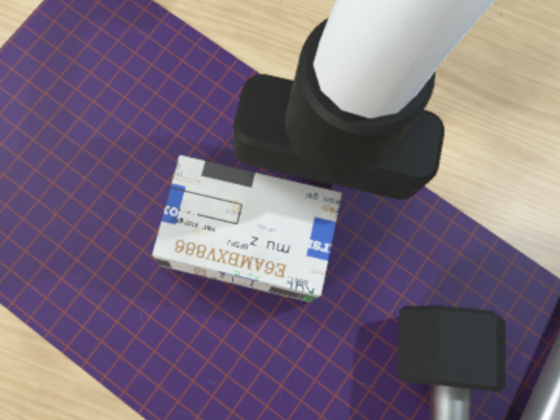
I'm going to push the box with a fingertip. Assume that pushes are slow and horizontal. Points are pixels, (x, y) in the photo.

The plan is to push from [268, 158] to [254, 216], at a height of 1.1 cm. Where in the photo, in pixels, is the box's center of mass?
[247, 230]

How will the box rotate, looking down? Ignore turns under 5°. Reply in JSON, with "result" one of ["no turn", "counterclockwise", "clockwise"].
{"result": "no turn"}
